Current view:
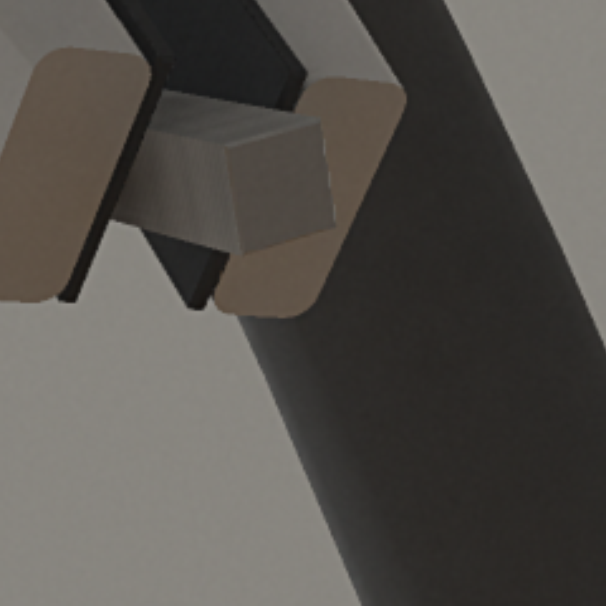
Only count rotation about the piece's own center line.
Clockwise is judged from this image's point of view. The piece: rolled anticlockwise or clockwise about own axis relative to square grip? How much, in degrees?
19 deg anticlockwise
